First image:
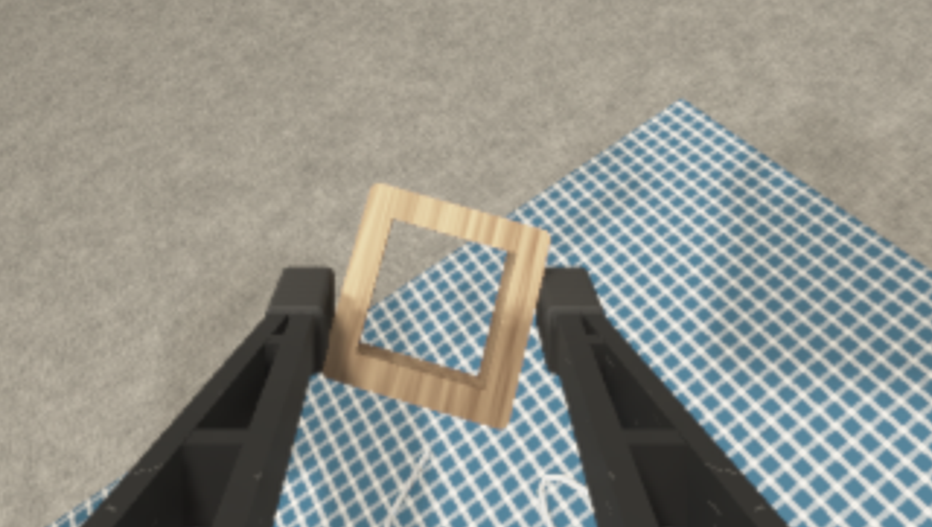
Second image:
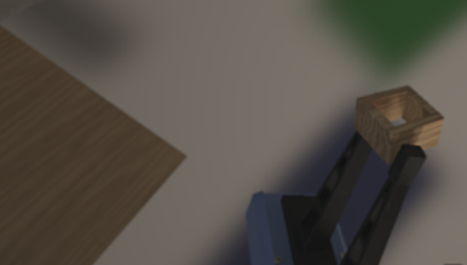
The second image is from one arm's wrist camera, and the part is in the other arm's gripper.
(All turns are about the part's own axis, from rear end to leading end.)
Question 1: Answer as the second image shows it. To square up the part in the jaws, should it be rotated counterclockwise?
no
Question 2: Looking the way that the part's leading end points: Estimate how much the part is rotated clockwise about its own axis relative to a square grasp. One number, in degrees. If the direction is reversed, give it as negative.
15.2
